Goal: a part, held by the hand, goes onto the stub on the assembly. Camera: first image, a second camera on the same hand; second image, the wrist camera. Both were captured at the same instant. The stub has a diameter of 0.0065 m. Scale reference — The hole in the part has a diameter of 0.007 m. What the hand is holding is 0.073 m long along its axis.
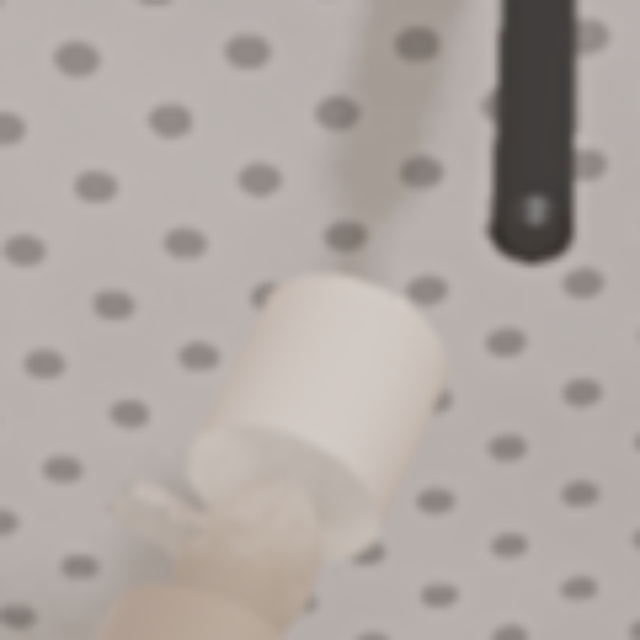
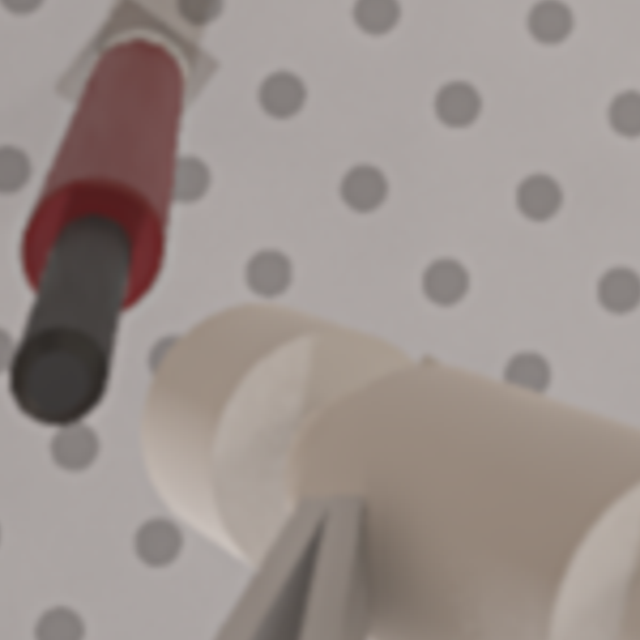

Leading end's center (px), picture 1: [356, 341]
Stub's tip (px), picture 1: [531, 243]
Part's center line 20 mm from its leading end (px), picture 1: [252, 557]
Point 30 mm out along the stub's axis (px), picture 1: [522, 537]
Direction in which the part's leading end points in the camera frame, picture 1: [0.31, -0.72, 0.61]
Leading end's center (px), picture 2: [251, 418]
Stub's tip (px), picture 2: [57, 382]
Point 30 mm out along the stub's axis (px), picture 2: [16, 537]
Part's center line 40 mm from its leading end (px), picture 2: [525, 552]
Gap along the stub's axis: 10.0 mm
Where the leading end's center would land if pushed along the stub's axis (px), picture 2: [249, 374]
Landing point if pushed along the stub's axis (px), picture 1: [365, 250]

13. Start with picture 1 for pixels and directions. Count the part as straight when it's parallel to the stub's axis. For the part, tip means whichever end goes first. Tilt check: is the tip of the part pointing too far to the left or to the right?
right

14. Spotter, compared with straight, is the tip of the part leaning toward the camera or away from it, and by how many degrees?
Toward the camera, 8°

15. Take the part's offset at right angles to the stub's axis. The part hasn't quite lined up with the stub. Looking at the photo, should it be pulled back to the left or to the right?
It should be pulled back to the right.

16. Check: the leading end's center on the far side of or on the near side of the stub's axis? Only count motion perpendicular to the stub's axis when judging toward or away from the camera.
Far side

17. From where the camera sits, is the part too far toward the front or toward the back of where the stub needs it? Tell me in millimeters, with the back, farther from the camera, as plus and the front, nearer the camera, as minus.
+1.7 mm
